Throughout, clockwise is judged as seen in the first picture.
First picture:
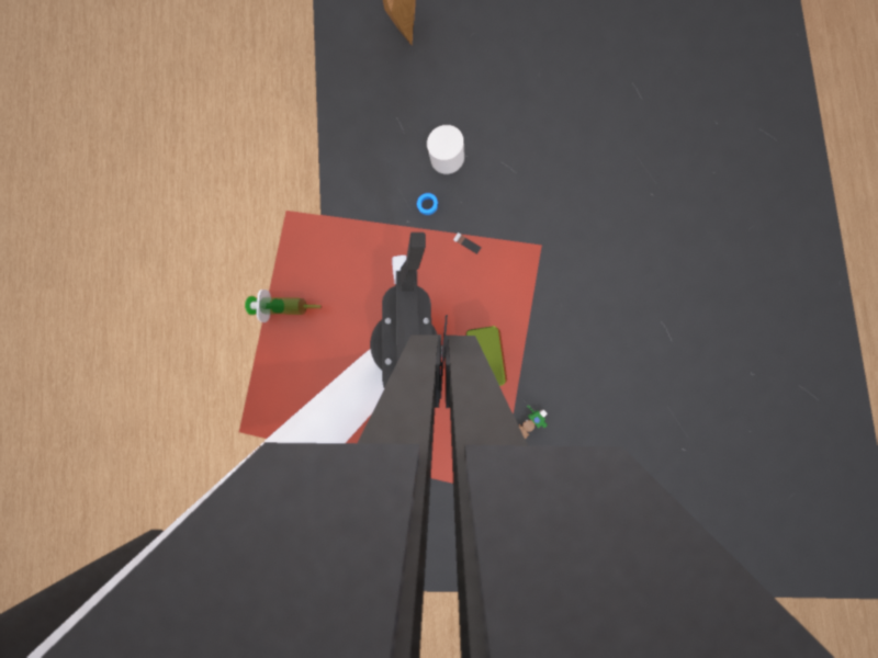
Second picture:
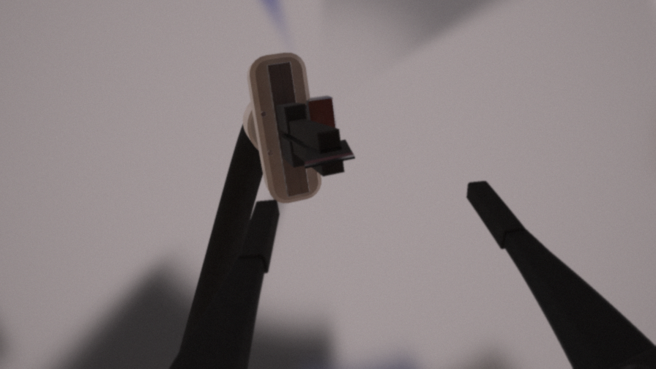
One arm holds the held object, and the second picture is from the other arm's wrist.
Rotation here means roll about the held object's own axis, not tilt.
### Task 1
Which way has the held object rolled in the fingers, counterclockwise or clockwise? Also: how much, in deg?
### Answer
clockwise, 4 degrees
